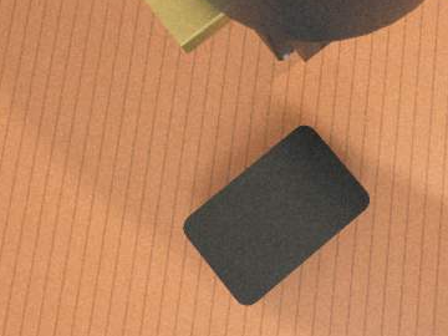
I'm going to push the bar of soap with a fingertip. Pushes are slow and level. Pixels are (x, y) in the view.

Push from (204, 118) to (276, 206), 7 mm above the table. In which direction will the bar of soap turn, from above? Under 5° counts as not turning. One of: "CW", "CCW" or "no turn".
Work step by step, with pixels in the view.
In the view, it goes mostly down.
The center of mass is at (278, 212).
The push's line passes through the center of mass.
Pushing down, through the center of mass, slides it with almost no turn.
Answer: no turn
